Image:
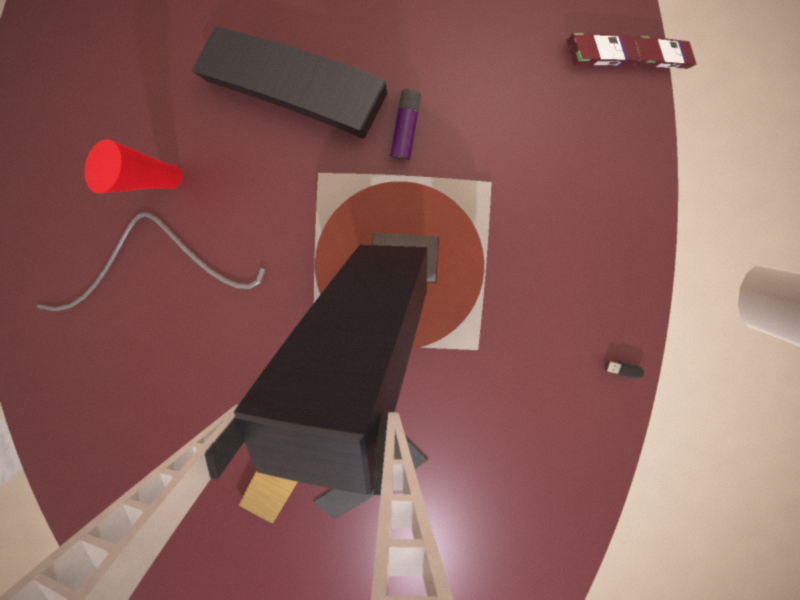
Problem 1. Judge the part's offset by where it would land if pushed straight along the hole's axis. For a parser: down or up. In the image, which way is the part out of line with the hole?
down

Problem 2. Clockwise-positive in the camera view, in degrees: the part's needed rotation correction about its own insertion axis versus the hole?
2.6°

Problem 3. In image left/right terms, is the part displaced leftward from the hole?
Yes

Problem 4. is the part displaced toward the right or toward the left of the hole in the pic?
toward the left

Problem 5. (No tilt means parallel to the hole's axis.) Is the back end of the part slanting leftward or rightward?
It slants leftward.

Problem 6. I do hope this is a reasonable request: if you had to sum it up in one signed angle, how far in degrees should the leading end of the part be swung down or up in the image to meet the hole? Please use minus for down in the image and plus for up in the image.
-16.5°

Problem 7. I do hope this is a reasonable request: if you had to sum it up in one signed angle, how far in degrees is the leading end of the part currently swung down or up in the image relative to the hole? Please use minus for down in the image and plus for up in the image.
+16.5°

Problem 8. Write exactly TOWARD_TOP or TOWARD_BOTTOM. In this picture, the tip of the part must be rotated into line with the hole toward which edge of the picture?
TOWARD_BOTTOM
